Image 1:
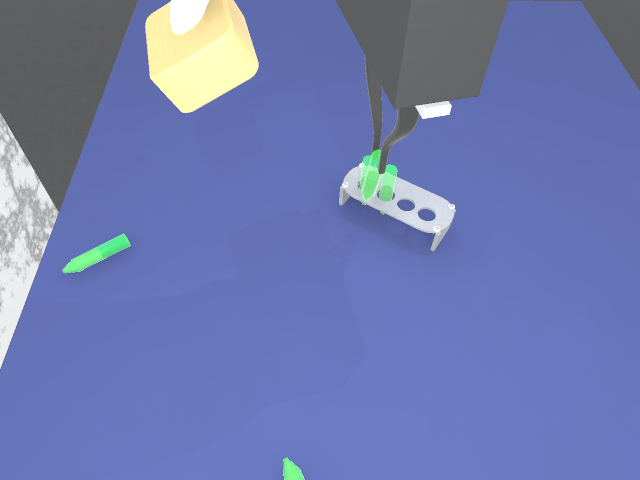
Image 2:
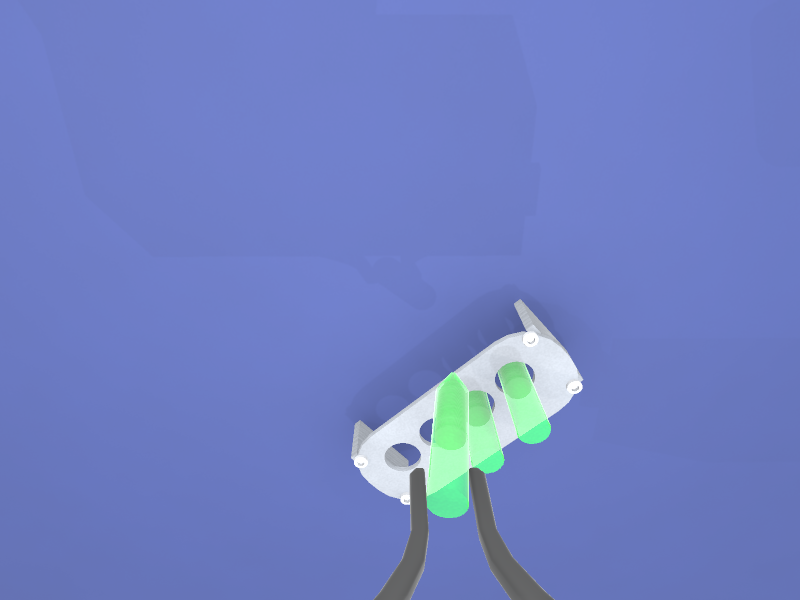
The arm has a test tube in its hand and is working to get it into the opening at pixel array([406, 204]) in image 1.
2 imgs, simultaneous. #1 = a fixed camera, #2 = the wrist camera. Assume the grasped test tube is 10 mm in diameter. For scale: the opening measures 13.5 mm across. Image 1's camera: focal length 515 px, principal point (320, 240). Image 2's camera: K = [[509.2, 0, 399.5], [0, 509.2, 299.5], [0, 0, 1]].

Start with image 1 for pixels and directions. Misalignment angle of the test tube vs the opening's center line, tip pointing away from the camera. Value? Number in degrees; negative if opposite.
5
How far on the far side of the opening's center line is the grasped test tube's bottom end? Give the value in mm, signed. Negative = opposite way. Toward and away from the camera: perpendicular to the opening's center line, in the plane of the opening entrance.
-11.5
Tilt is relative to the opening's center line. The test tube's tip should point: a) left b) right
b
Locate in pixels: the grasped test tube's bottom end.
(365, 199)
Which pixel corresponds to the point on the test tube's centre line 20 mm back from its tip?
(371, 182)
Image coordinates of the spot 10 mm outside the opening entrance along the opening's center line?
(408, 195)
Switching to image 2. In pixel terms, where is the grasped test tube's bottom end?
(453, 375)
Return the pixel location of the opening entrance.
(438, 432)
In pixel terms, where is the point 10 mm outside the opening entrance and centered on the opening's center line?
(440, 452)
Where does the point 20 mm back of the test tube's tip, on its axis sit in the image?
(451, 419)
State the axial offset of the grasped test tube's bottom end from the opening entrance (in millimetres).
10.5
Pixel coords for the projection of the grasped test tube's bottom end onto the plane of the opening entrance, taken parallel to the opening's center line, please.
(449, 357)
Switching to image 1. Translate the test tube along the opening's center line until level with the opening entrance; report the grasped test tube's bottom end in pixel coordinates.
(364, 208)
